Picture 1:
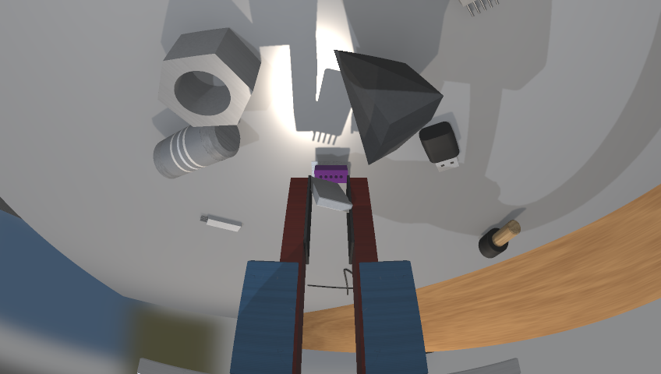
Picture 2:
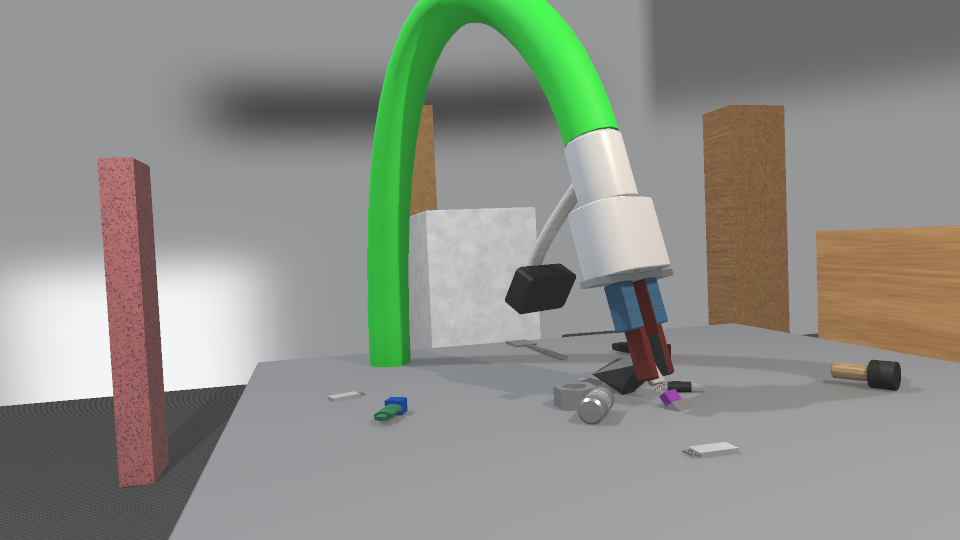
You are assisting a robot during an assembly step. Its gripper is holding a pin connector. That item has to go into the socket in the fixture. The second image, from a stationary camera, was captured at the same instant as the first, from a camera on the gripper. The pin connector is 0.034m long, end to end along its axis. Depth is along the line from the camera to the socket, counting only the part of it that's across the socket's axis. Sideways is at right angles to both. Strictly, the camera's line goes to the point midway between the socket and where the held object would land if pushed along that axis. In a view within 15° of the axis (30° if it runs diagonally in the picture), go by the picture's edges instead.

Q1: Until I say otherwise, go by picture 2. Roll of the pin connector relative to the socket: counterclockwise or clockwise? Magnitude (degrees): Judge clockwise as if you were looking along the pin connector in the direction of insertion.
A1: clockwise, 18°
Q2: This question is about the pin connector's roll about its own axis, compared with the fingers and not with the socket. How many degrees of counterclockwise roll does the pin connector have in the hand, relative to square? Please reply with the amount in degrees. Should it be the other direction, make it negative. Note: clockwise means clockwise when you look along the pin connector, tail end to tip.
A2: -18
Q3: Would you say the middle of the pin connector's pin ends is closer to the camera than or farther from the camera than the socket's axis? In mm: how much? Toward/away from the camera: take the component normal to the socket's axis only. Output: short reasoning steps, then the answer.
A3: Picture 2: tip at (661, 389), socket at (666, 392)
Picture 1: tip at (321, 179), socket at (331, 176)
Let g be the gap along the axis, d the offset away from picture 2's camera, and s the offset to the right in picture 2
s ≈ -2.4 mm
In picture 2 it looks 4.3 mm out along the axis: 0.99 g - 0.16 d = 4.3
In picture 1 it looks -4.9 mm across the axis (right is positive): 0.86 d + 0.52 s = -4.9
Solving: g = 3.7 mm, d = -4.2 mm
Answer: closer, 4.2 mm
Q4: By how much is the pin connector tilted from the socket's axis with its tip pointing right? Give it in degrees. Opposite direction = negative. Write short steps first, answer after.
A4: Tip at (661, 389)
10 mm back along its center line: (655, 379)
If it were straight, that would be at (654, 379)
The difference has a component of 1.1 px right
At about 1.21 px/mm, that's 1.1 / 1.21 = 0.9 mm
Its tail end leans asin(0.9 / 10) = 5° that way, so its tip points left
Answer: -5
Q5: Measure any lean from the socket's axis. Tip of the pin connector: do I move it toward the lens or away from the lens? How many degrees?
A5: Away from the lens, 9°
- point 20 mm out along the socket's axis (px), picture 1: (331, 190)
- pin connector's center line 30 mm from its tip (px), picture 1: (333, 201)
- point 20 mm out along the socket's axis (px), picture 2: (652, 372)
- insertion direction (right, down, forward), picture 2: [0.48, 0.76, -0.44]
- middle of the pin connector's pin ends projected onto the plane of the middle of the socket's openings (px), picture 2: (664, 393)
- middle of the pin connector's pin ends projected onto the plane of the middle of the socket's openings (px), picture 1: (321, 177)
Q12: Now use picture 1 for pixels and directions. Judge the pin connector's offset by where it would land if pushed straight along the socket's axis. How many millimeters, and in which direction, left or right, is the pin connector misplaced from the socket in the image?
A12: 4.9 mm, left
